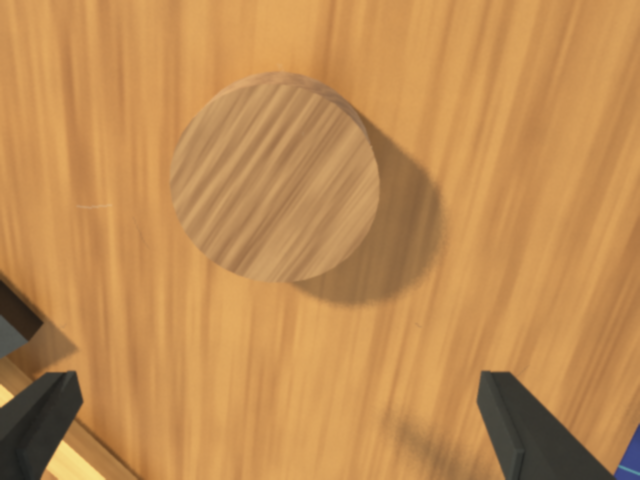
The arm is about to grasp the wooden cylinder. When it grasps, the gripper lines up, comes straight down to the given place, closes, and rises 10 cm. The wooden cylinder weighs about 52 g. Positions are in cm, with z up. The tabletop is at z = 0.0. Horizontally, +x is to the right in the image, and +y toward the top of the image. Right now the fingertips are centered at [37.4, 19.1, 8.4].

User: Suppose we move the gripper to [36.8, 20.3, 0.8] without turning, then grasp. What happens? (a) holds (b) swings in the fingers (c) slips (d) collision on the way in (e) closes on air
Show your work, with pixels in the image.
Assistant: Open fingertips: [145, 212] and [410, 212]
Their height above the table: 0.8 cm
Way in: clear.
The fingers overlap it by 1.8 cm from their tips.
Width at the pads: 6.1 cm
Once gripped, the pads press on it about 20° from head-on.
Weight: about 52 g
Center of mass: [277, 178], 1.4 cm horizontally from the middle of where it's gripped
The pads can hold that.
Answer: a
